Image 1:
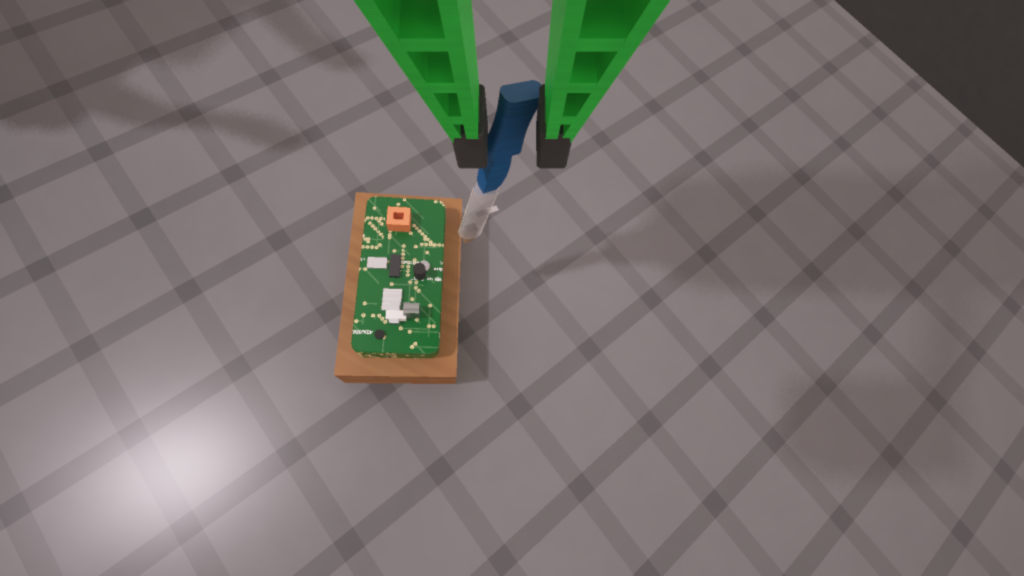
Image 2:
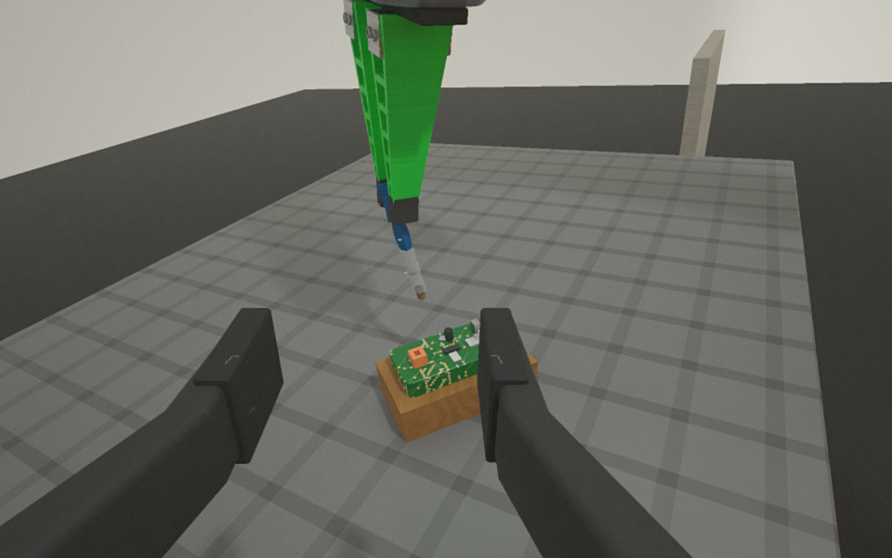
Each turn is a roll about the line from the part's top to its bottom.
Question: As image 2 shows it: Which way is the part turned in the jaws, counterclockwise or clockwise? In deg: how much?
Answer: counterclockwise, 29.8 deg
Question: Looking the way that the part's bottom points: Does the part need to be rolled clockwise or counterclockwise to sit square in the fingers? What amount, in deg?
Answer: clockwise, 29.8 deg
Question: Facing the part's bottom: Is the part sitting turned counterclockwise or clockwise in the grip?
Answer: clockwise
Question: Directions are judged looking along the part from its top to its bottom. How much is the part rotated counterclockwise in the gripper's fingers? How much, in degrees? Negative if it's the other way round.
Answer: 29.8
